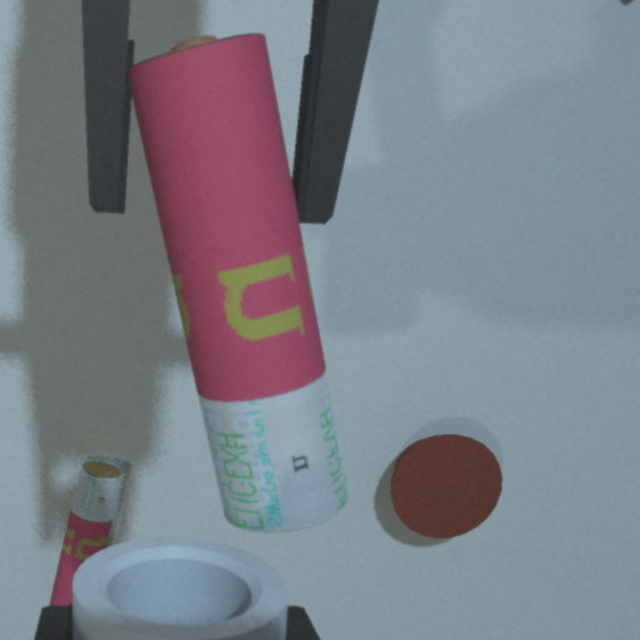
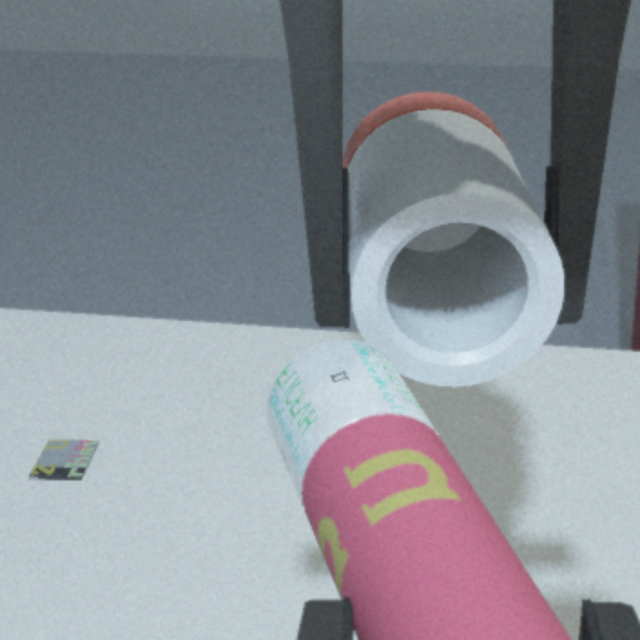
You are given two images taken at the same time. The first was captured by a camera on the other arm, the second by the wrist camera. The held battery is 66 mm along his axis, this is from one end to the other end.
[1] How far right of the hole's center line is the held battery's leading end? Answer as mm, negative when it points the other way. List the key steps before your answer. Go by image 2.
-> Tip at [333, 400], hole at [458, 293]
Gap along the axis ≈ 5.7 mm
Pushed straight in, it lands at [332, 379]
Its miss has a component of 136.9 px left
Scale that way ≈ 7.41 px/mm
Offset = 136.9 / 7.41 = 18.5 mm
So: -18.5
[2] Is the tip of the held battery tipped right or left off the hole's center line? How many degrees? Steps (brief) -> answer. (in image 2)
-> Tip at [333, 400]
30 mm back along its center line: [403, 532]
If it were straight, that would be at [340, 539]
The difference has a component of 62.5 px right
At about 9.06 px/mm, that's 62.5 / 9.06 = 6.9 mm
Its back end leans asin(6.9 / 30) = 13° that way, so its tip points left
So: 13° left
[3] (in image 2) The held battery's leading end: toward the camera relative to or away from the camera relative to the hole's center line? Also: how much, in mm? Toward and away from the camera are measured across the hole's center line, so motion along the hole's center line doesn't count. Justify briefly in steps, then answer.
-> Image 2: tip at [333, 400], hole at [458, 293]
Image 1: tip at [285, 505], hole at [179, 582]
Let g be the gap along the axis, d the offset away from image 2's camera, and s the offset to the right in image 2
s ≈ -18.5 mm
In image 2 it looks 9.4 mm out along the axis: 0.44 g + 0.89 d + 0.11 s = 9.4
In image 1 it looks 11.7 mm out along the axis: 0.89 g + 0.45 d - 0.12 s = 11.7
Solving: g = 5.5 mm, d = 10.1 mm
So: 10.1 mm away
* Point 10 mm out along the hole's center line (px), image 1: [180, 512]
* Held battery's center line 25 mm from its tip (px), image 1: [253, 343]
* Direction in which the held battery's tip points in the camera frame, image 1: [0.23, 0.95, 0.22]
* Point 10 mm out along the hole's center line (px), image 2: [467, 327]
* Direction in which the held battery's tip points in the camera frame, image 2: [-0.27, -0.36, 0.89]
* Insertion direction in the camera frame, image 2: [-0.04, -0.38, 0.92]
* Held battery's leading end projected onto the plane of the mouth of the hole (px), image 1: [284, 541]
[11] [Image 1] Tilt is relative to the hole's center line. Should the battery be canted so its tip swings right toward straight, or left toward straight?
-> Left
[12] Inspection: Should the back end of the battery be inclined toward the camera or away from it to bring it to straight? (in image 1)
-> The back end should be inclined 3° away from the camera.
